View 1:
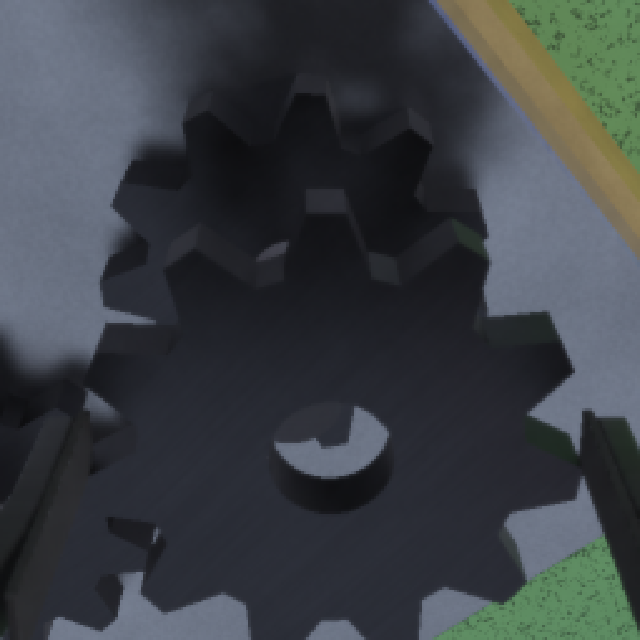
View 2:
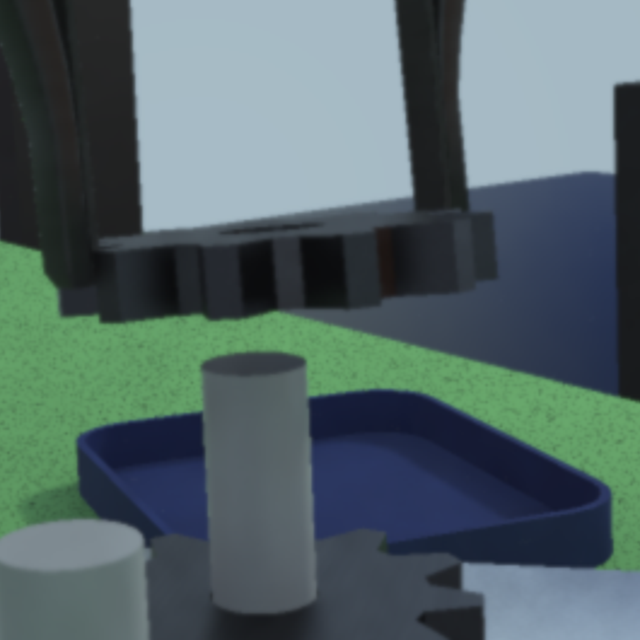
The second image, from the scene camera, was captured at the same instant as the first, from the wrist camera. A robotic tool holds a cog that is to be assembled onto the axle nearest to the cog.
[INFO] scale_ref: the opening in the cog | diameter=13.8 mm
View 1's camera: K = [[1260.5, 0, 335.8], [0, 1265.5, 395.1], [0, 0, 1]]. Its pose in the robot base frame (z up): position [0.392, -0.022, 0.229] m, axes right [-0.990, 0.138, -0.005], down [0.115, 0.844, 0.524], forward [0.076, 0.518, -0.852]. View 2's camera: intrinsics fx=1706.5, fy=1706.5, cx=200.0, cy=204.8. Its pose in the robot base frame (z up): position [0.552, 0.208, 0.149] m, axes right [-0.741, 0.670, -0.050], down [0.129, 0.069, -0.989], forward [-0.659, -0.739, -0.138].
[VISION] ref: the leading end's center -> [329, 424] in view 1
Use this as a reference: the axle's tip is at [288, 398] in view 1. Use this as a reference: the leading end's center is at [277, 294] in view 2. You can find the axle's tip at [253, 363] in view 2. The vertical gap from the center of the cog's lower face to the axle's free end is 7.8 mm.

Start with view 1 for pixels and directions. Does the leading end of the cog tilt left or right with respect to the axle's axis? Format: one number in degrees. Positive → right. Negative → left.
-1
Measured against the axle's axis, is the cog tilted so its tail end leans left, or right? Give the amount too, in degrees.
Right, 1 degree
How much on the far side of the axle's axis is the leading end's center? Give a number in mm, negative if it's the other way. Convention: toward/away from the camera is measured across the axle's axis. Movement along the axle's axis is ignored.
-2
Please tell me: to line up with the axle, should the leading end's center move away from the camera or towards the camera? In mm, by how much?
Away, 2 mm
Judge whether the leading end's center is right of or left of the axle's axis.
Right
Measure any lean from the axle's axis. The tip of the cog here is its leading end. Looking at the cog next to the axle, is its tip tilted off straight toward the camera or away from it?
Its tip is tilted off away from the camera.
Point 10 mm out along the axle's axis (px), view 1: [284, 444]
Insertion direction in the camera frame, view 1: [0.01, -0.52, 0.85]
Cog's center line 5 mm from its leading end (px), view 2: [273, 255]
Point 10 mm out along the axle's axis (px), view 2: [249, 284]
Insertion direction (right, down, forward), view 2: [0.05, 0.99, 0.14]
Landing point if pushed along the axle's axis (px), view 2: [279, 355]
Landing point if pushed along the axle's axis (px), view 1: [330, 388]
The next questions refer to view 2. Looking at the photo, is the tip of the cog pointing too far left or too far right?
It's pointing too far right.
